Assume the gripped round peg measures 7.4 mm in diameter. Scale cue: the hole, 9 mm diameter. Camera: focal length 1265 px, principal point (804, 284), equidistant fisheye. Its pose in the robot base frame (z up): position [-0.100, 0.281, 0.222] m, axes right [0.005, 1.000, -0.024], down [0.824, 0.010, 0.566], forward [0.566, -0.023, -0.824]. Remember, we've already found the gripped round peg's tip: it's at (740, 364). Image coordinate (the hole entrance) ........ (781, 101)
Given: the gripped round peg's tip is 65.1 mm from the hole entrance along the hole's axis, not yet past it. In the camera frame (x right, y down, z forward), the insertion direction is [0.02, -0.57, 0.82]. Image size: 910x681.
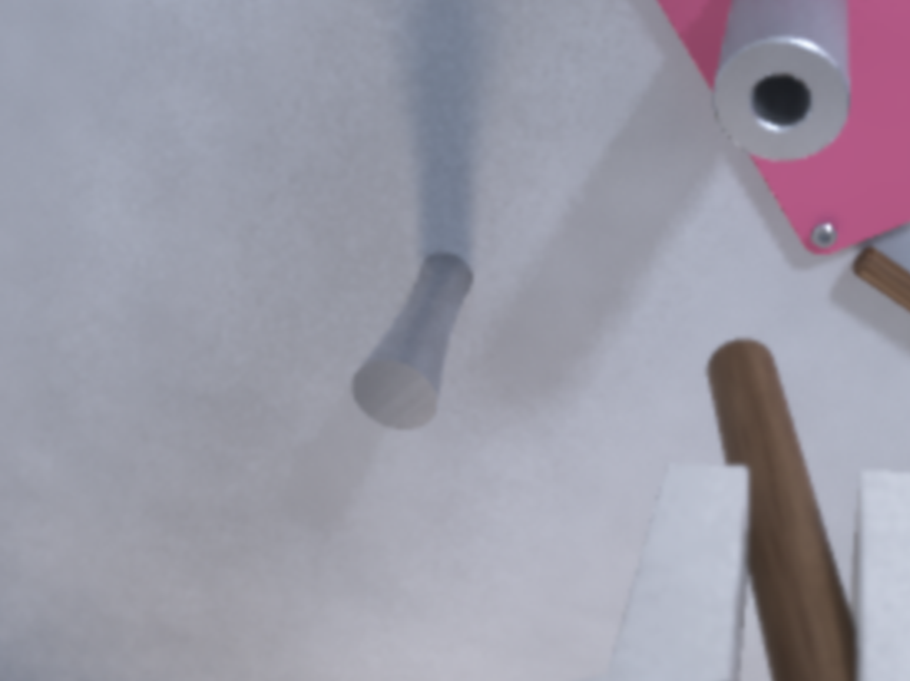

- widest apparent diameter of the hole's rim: 59 px
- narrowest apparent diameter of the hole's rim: 53 px
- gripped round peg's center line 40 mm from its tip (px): (802, 610)
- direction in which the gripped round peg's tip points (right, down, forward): [-0.17, -0.44, 0.88]
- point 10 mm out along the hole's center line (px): (778, 132)
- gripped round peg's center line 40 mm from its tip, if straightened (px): (710, 658)
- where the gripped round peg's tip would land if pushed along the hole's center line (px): (769, 96)

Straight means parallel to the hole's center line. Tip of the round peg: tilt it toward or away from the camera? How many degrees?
Toward, 8.8°

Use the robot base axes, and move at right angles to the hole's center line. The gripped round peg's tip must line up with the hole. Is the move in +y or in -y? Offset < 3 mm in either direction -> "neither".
neither

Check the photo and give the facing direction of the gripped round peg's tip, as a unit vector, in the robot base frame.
[0.13, -0.19, -0.97]

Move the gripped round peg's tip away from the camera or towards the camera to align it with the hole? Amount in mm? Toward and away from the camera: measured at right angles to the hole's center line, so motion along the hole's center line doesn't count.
away, 1 mm

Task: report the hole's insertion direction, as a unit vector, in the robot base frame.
[0.00, 0.00, -1.00]

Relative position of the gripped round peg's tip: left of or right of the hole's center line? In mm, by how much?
left, 2 mm

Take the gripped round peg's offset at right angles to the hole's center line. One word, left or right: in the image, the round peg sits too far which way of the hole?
left
